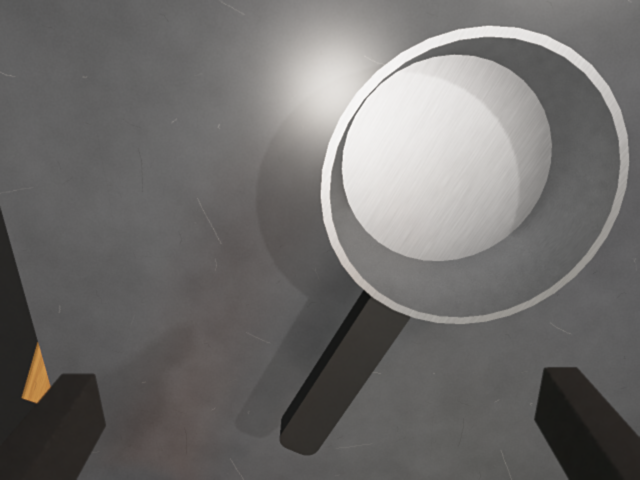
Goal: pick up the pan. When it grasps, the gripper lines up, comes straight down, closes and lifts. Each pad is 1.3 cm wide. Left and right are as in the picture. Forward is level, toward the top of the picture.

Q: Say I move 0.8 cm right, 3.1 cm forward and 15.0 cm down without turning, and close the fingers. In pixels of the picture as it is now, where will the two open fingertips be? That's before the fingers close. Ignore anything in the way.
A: (238, 126) and (431, 124)

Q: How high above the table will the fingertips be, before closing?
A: 1.8 cm

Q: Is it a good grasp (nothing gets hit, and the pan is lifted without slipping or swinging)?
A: No

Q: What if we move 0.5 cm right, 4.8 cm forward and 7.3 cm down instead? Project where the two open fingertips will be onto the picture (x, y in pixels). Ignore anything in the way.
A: (189, 109) and (481, 105)

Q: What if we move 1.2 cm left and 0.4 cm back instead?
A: (46, 415) and (479, 409)
